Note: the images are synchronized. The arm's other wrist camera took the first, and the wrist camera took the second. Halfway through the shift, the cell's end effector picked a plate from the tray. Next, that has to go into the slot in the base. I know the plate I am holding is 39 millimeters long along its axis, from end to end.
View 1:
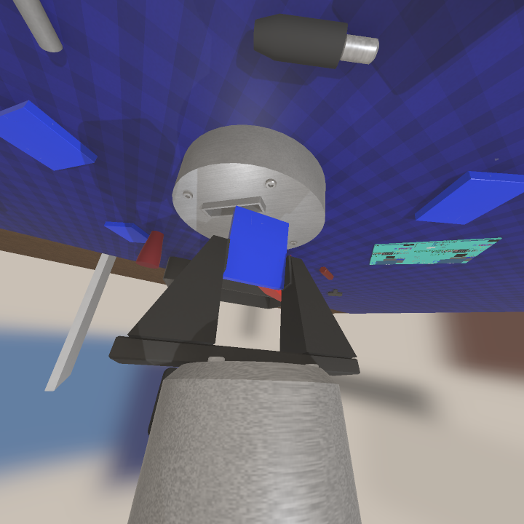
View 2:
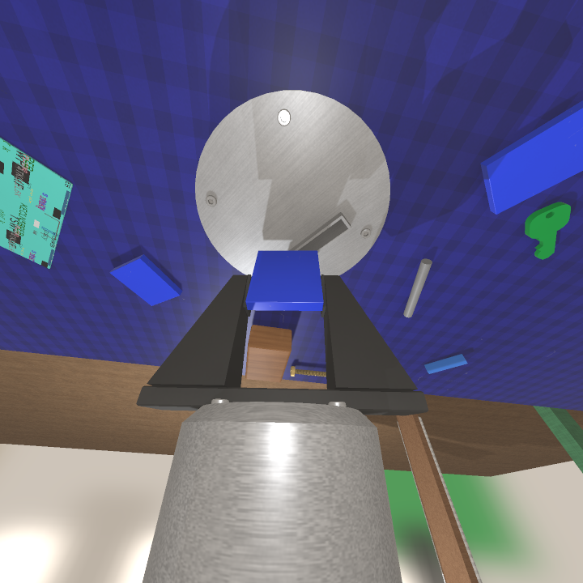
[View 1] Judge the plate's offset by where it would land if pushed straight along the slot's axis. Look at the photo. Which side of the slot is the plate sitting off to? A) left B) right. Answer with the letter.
B
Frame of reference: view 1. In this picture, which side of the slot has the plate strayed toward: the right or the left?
It has strayed toward the right.
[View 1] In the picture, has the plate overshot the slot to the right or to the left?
It has overshot to the right.
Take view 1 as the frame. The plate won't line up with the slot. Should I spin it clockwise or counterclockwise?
Spin it 41° counterclockwise.
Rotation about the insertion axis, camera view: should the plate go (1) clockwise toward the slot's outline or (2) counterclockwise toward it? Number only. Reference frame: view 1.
2
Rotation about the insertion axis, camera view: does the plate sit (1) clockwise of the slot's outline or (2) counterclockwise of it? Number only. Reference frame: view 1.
1
